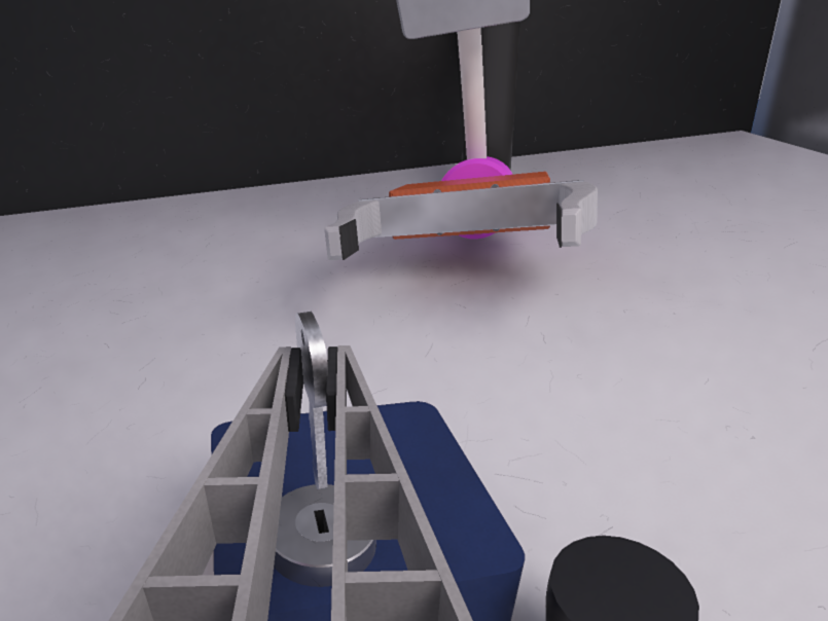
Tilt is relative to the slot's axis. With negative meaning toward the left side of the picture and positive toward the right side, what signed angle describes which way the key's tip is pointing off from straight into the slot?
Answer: +2.6°
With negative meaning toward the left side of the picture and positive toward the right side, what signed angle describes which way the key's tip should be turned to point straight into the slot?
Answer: -2.6°
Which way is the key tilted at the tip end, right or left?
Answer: Right
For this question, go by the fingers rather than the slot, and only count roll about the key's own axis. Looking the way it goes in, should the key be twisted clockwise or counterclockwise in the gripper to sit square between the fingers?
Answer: It should be twisted clockwise in the gripper.
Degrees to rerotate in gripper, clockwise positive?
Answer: +14.9°
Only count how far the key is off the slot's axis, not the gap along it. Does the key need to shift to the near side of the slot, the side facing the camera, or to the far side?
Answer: near
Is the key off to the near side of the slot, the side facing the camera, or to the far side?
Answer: far
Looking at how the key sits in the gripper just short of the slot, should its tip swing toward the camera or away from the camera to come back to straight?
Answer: Its tip should swing 3.0° toward the camera.
